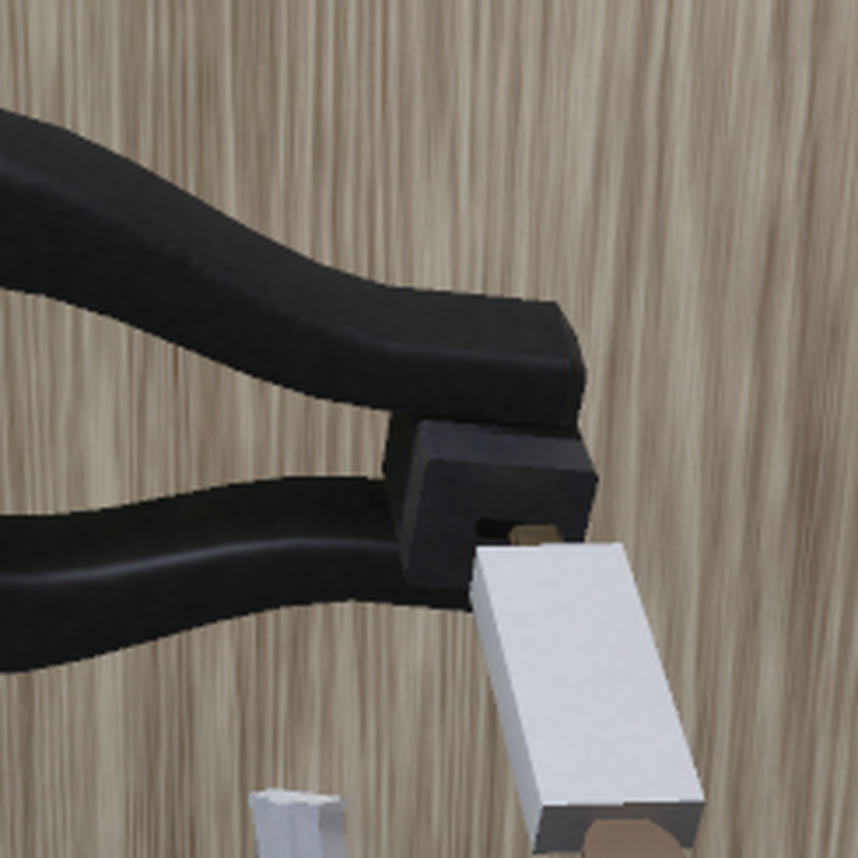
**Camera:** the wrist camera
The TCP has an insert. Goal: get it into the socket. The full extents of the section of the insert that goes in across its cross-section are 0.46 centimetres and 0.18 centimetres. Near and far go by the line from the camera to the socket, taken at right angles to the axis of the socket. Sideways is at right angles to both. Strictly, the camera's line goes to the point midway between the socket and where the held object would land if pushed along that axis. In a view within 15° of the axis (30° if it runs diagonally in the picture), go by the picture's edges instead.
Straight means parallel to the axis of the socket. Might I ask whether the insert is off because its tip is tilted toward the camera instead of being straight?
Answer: Yes
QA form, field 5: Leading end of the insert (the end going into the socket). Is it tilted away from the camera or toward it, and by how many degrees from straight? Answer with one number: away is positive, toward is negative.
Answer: -11°
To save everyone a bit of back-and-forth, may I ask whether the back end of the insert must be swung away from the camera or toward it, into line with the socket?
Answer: Toward
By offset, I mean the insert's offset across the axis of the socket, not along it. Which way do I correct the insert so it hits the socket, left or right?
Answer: left
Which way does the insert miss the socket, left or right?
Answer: right
